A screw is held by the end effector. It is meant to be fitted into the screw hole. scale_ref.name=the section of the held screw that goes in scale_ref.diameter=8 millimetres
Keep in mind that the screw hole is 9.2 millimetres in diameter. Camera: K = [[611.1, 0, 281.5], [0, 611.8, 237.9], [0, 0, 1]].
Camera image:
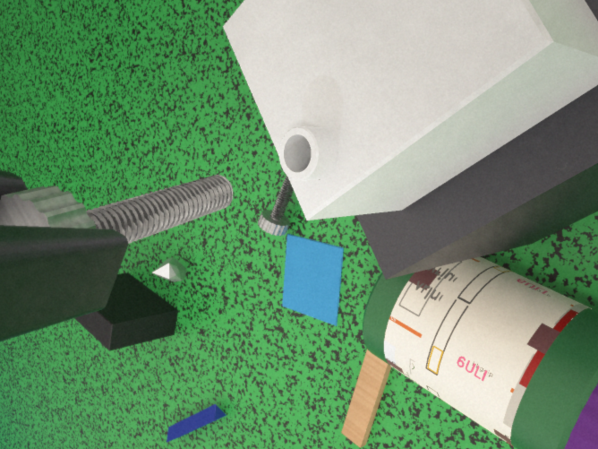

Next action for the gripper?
Tilt the screw's back end 9 degrees toward the top of the picture and 13 degrees further from the camera, pivoting on its leading end. Shift the screw 8.3 mm toward the top of the picture and 3.9 mm nearer to the camera. Then guide it straight in.
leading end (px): (220, 191)
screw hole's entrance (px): (297, 153)
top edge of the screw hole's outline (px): (296, 134)
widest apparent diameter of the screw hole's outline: 38 px
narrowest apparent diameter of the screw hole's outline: 27 px
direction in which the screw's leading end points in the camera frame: [0.51, -0.25, 0.82]
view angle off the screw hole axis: 43 degrees
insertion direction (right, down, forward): [0.70, -0.09, 0.71]

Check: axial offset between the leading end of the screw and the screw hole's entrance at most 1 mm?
no
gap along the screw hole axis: 21.4 mm
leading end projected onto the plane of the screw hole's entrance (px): (286, 188)
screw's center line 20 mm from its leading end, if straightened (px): (143, 195)
